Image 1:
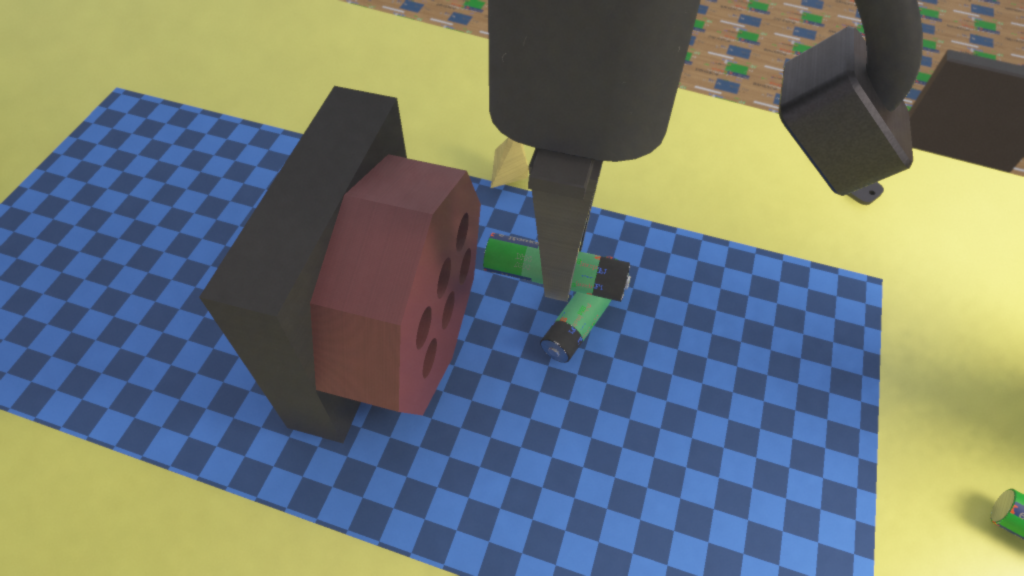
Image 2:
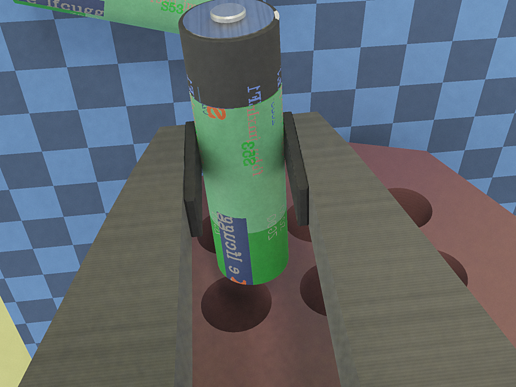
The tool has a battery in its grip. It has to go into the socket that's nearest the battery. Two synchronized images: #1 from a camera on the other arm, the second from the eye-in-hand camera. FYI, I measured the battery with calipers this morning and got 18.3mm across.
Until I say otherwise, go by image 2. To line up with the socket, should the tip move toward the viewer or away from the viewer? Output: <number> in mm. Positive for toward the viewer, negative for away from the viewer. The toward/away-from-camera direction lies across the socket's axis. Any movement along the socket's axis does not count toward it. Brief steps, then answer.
Image 2: tip at (253, 257), socket at (236, 302)
Image 1: tip at (488, 251), socket at (462, 232)
Let g be the gap along the axis, d the offset away from image 2's camera, and s the offset to the right in image 2
s ≈ 5.8 mm
In image 2 it looks 10.4 mm out along the axis: 0.61 g + 0.79 d - 0.02 s = 10.4
In image 1 it looks 13.5 mm out along the axis: 0.97 g + 0.18 d - 0.14 s = 13.5
Solving: g = 14.3 mm, d = 2.2 mm
Final answer: 2.2
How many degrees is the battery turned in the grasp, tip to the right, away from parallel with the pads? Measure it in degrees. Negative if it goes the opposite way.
0
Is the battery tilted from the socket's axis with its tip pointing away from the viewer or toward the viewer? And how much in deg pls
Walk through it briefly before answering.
Tip at (253, 257)
50 mm back along its center line: (235, 89)
If it were straight, that would be at (235, 89)
The difference has a component of 0.0 px toward the viewer
At about 2.65 px/mm, that's 0.0 / 2.65 = 0.0 mm
Its tail end leans asin(0.0 / 50) = 0° that way
Final answer: 0°
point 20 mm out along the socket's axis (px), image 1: (503, 241)
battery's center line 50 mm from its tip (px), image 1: (593, 275)
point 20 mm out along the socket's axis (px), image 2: (229, 252)
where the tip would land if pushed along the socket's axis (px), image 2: (256, 292)
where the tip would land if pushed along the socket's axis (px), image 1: (459, 244)
